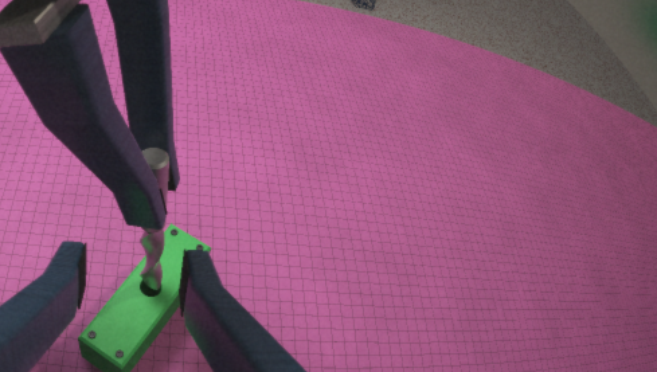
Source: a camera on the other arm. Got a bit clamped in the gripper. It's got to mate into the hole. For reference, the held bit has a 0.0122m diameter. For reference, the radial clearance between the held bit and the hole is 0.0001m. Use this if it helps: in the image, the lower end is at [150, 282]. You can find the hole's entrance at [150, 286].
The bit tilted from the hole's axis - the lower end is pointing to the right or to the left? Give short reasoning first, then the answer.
Lower end at [150, 282]
50 mm back along its center line: [152, 225]
If it were straight, that would be at [158, 233]
The difference has a component of 7.5 px to the left
At about 2.19 px/mm, that's 7.5 / 2.19 = 3.4 mm
Its tail end leans asin(3.4 / 50) = 4° that way, so its lower end points to the right
Final answer: right
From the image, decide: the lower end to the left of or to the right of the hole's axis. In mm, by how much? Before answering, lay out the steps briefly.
Lower end at [150, 282], hole at [150, 286]
Gap along the axis ≈ 3.4 mm
Pushed straight in, it lands at [150, 284]
Its miss has a component of 0.8 px to the left
Scale that way ≈ 1.81 px/mm
Offset = 0.8 / 1.81 = 0.4 mm
Final answer: left, 0.4 mm
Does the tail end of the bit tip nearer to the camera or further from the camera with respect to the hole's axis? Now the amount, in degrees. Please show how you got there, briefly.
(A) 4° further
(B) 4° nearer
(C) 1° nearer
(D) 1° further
If it were straight, the bit would be seen about 27° from end-on
It's seen about 31° from end-on
Its tail end leans 31 - 27 = 4° further from the camera, so its lower end points nearer to the camera
Final answer: A
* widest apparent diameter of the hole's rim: 22 px
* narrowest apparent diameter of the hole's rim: 20 px
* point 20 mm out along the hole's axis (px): [153, 269]
